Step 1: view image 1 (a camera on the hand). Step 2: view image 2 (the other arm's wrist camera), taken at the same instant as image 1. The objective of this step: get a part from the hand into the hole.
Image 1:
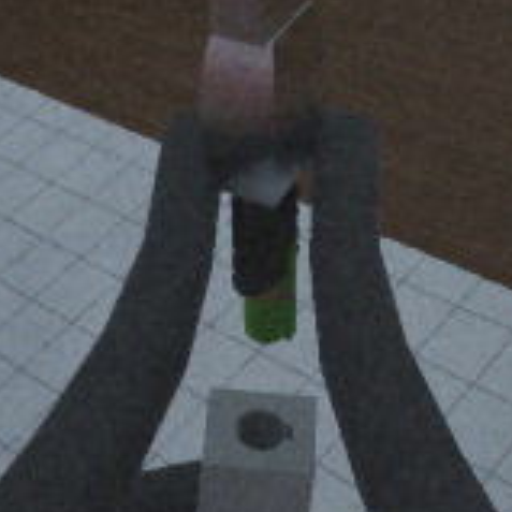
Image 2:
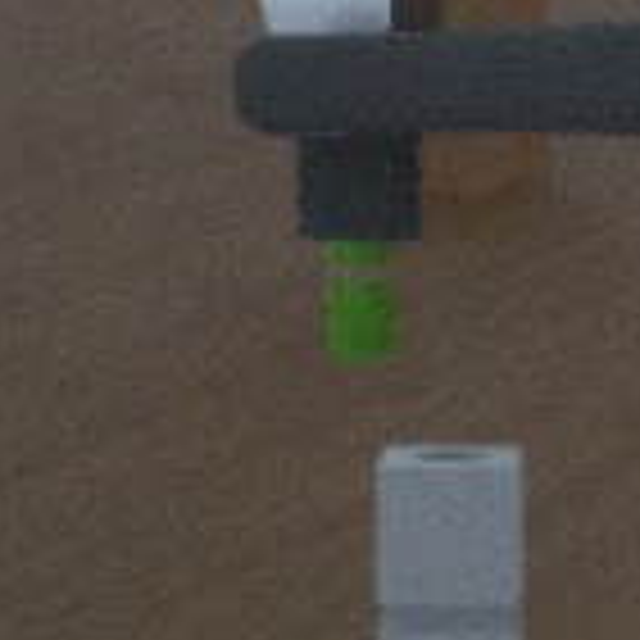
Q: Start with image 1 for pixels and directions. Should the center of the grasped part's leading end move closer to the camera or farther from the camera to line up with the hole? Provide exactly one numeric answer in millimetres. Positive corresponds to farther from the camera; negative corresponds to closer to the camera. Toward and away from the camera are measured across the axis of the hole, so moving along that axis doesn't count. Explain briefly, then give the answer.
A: Image 1: tip at (266, 328), hole at (260, 429)
Image 2: tip at (361, 354), hole at (450, 456)
Let g be the gap along the axis, d the offset away from image 1's camera, and s the offset to the right in image 1
s ≈ -0.5 mm
In image 1 it looks 9.0 mm out along the axis: 0.67 g + 0.74 d = 9.0
In image 2 it looks 6.8 mm out along the axis: 0.99 g + 0.01 d + 0.13 s = 6.8
Solving: g = 6.9 mm, d = 5.9 mm
=> -5.9

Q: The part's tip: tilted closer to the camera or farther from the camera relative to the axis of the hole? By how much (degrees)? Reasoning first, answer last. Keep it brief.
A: If it were straight, the part would be seen about 46° from end-on
It's seen about 46° from end-on
Its back end leans 46 - 46 = 0°
=> 0 degrees

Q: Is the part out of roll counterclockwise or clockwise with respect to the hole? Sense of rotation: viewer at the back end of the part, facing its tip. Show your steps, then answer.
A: Across its tip, its midline runs from (243, 319) to (289, 336)
Matched to the hole, that would run from (240, 327) to (292, 328)
So it's rolled about 25° clockwise
=> clockwise
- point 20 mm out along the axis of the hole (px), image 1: (278, 267)
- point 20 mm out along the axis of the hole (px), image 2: (450, 159)
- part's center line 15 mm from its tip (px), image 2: (356, 131)
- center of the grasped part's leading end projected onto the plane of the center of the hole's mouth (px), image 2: (361, 456)
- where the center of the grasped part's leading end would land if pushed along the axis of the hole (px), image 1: (260, 380)
